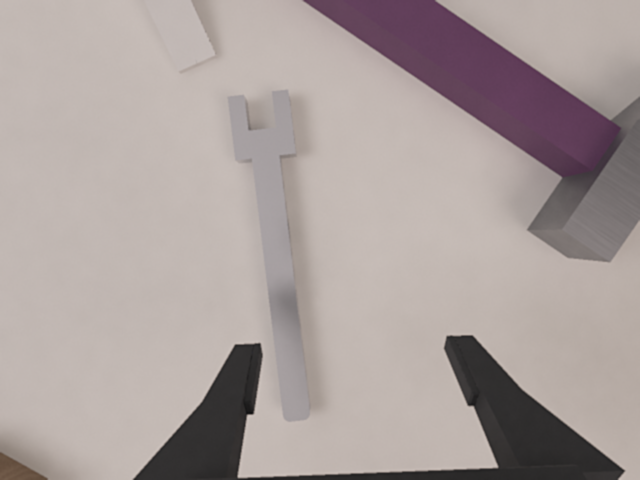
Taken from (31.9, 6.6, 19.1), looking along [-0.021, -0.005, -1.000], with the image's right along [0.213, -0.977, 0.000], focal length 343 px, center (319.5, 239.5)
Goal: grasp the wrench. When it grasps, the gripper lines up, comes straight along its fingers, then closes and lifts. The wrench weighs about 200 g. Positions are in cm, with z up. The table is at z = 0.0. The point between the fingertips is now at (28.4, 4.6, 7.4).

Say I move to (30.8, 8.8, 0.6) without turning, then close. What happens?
It's held firmly, and lifts cleanly.
